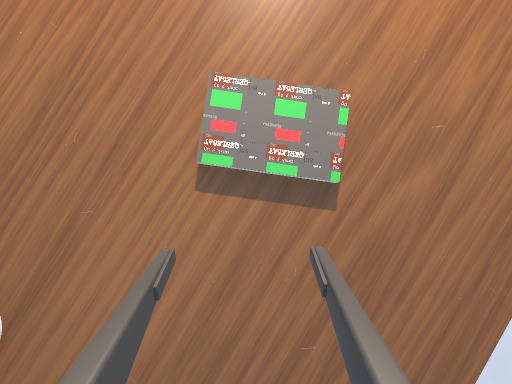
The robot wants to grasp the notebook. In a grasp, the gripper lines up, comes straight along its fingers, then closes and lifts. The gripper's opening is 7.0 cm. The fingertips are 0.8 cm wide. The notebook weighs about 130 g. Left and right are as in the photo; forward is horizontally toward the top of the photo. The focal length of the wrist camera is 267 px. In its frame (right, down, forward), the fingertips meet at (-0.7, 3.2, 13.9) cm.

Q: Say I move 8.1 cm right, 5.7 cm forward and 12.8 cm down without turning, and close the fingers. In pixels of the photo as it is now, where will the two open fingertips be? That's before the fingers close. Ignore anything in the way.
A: (294, 172) and (363, 171)

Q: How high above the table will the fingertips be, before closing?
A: 0.8 cm

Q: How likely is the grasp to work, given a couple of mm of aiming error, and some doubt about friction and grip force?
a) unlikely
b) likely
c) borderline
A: a
